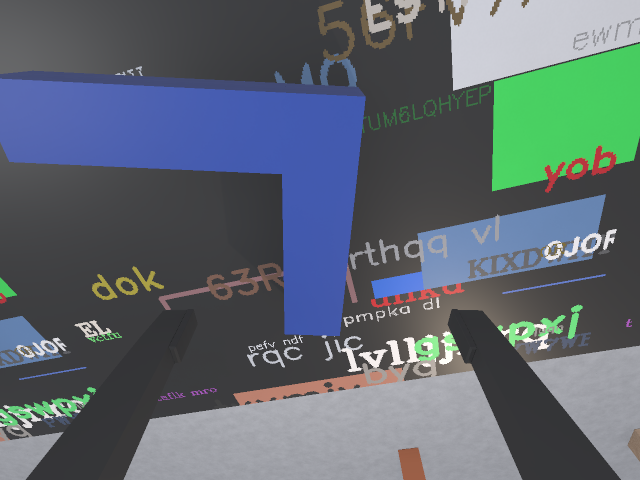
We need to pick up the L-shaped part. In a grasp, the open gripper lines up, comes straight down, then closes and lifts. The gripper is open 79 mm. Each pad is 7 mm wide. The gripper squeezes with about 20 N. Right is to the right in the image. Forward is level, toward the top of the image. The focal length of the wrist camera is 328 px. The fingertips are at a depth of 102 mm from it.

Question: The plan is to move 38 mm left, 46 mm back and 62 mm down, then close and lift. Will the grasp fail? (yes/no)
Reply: yes

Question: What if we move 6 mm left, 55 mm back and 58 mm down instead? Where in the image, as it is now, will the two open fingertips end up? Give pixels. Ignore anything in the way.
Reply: (239, 313) and (383, 313)

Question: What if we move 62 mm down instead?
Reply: (238, 222) and (405, 222)

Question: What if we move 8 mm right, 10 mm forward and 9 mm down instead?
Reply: (223, 273) and (471, 273)

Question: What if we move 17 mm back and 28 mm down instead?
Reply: (226, 297) and (417, 297)

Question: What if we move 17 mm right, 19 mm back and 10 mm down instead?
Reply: (261, 332) and (475, 333)

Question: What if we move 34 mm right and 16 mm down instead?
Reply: (305, 284) and (529, 284)

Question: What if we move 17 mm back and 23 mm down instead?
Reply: (223, 306) and (420, 306)
